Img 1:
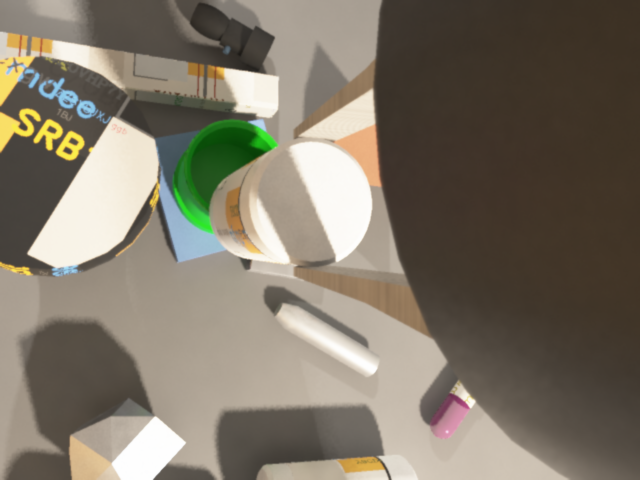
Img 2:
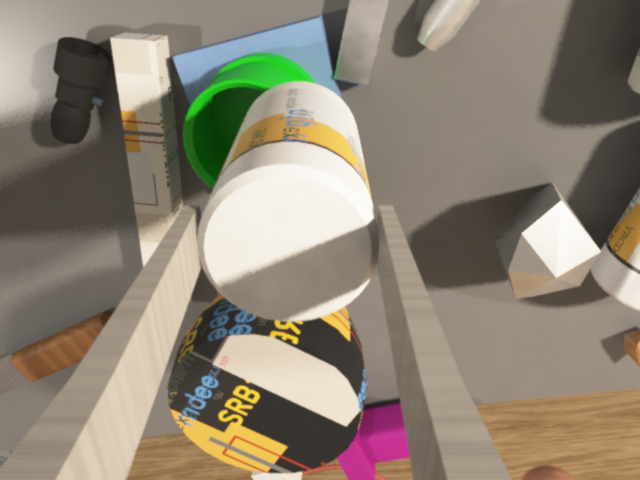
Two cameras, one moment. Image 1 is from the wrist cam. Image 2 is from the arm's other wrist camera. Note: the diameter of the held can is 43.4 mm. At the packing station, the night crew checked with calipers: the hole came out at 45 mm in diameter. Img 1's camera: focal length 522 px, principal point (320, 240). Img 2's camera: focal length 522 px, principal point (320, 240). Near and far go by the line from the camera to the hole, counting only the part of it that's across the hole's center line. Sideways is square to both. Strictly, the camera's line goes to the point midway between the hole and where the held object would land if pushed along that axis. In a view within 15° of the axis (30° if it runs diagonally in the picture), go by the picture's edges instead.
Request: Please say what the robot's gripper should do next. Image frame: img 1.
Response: Tilt the held can's rear end 6 degrees up in the image, pivoting on its leading end. Move the held can 7.0 mm left and 23.0 mm up in the image. Then slide it straight in.
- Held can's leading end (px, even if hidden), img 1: (253, 213)
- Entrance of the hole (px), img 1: (237, 169)
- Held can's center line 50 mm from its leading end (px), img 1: (284, 207)
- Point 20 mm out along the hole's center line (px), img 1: (245, 159)
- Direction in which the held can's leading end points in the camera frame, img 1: [-0.36, 0.00, 0.93]
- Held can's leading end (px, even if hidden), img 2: (300, 138)
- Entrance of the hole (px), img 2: (245, 144)
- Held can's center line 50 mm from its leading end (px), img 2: (294, 193)
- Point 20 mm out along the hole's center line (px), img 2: (233, 163)
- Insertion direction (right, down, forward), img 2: [0.11, -0.50, 0.86]
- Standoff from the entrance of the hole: 7.8 mm
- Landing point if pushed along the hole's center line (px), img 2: (302, 132)
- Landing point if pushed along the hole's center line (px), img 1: (250, 216)
